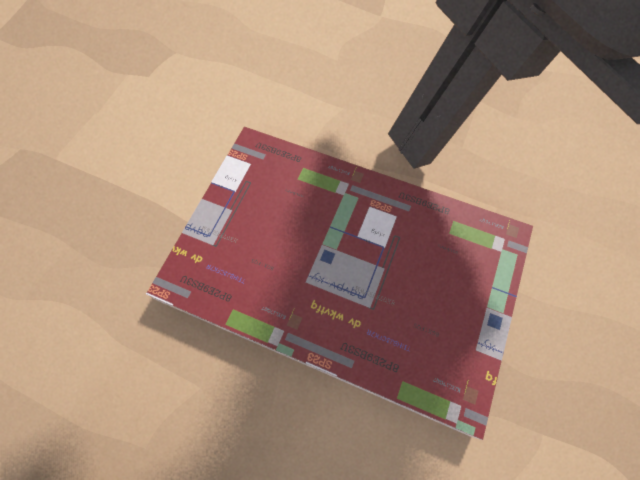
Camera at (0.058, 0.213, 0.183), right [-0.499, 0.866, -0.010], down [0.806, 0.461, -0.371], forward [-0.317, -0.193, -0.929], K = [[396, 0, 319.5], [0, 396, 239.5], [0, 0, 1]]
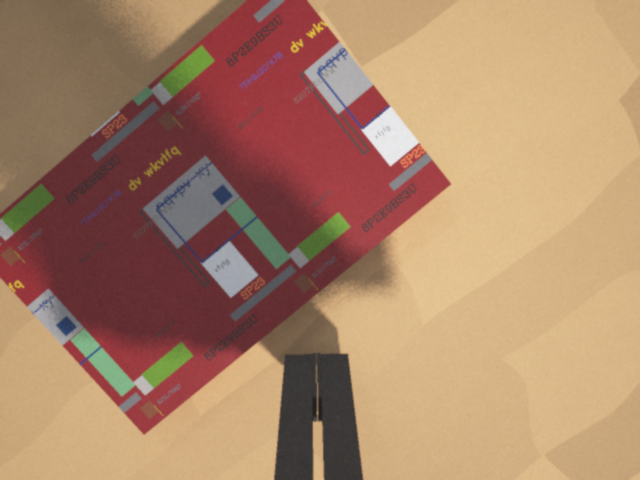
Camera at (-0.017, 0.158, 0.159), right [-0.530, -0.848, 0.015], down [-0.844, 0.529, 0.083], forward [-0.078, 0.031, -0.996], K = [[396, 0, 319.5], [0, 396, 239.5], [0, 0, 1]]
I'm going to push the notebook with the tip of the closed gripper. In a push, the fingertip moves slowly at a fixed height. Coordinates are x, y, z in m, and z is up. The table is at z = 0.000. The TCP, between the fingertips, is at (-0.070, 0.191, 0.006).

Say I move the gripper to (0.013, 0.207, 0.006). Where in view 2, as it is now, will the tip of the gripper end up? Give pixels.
(165, 209)

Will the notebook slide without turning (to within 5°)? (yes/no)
no
